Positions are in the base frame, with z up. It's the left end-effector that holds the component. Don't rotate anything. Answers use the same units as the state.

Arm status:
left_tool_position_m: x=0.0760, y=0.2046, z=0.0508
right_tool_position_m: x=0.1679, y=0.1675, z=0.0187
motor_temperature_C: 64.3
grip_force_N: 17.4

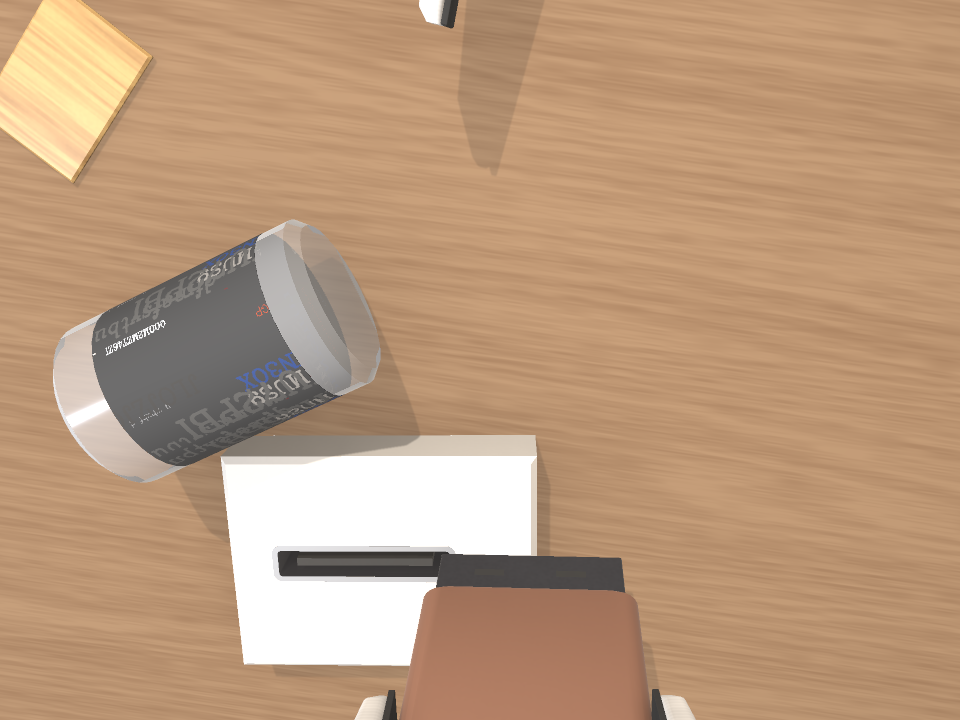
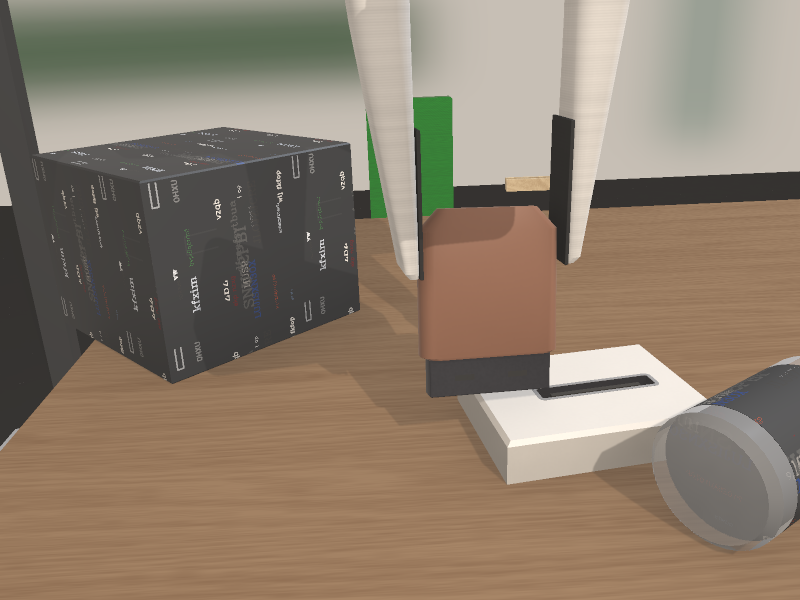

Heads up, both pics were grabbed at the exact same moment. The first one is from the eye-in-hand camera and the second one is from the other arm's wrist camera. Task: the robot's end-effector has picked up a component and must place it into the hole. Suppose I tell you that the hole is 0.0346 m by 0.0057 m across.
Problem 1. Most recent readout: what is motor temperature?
64.3 C

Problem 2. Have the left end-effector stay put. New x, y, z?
x=0.0760, y=0.2046, z=0.0508

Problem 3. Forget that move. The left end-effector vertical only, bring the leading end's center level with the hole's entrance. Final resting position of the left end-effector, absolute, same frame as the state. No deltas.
x=0.0760, y=0.2046, z=0.0462
